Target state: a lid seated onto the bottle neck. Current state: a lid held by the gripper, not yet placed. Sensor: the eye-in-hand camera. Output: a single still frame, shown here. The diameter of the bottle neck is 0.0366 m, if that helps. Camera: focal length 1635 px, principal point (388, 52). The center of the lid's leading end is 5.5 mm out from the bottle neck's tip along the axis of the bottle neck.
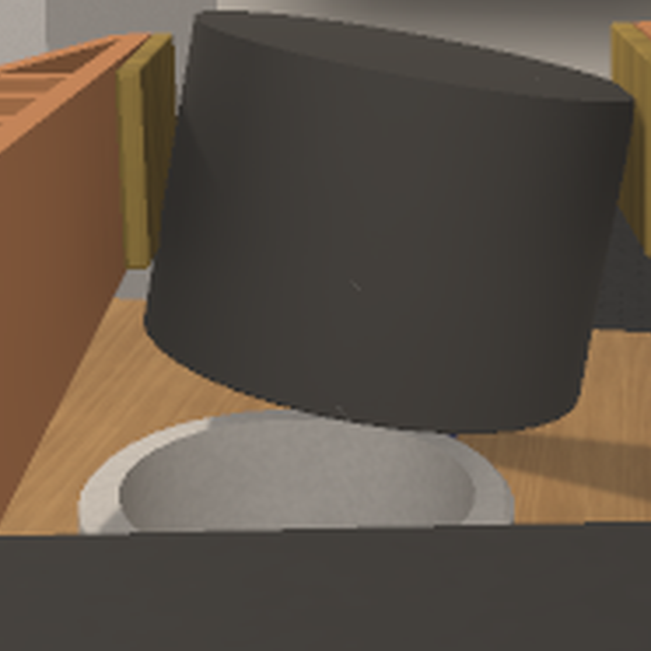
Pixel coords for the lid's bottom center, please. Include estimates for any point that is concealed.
(361, 353)

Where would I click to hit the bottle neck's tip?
(298, 486)

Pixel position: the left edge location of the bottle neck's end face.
(89, 485)

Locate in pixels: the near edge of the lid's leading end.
(367, 426)

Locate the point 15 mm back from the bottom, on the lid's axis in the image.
(389, 199)

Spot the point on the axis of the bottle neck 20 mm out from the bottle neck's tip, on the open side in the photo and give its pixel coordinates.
(300, 258)

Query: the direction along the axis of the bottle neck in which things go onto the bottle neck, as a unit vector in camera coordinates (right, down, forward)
[-0.02, 0.99, 0.16]

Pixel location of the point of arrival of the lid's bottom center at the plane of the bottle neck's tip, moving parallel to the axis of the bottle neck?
(360, 408)

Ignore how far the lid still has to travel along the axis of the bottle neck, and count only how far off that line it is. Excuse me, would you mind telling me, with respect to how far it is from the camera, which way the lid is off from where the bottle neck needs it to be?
Too far from the camera

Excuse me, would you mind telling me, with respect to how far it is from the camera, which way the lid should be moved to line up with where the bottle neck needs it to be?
Nearer the camera

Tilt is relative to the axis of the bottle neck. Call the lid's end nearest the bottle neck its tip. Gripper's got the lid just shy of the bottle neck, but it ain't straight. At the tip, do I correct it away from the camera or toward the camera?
Away

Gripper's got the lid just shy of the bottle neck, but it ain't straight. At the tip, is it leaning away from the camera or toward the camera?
Toward

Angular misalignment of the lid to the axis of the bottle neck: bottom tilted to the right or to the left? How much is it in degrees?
9° left

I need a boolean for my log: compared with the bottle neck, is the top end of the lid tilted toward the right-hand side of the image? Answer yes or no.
yes
